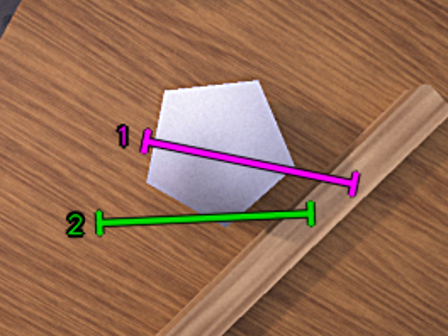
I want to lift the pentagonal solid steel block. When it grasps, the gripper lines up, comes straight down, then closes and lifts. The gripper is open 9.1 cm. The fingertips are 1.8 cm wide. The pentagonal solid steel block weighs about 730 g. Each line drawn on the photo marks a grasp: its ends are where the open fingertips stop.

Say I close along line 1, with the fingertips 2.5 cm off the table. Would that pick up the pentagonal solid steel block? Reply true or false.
true
